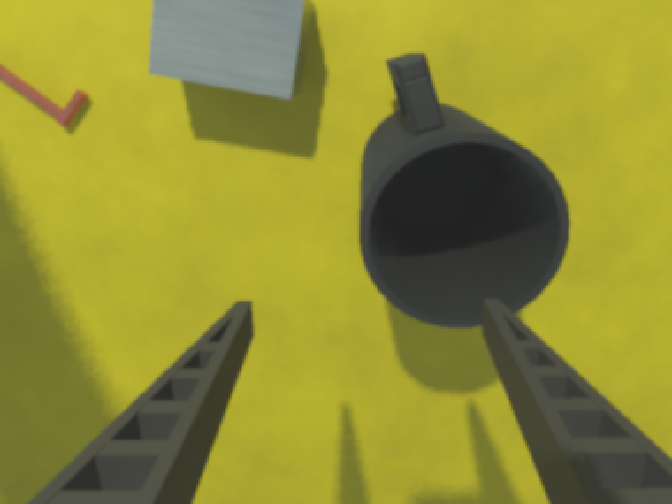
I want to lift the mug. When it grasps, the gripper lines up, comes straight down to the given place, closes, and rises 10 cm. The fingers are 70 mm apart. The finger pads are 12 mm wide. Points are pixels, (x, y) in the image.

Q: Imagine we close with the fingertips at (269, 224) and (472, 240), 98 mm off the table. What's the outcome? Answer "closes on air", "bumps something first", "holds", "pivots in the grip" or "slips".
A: closes on air
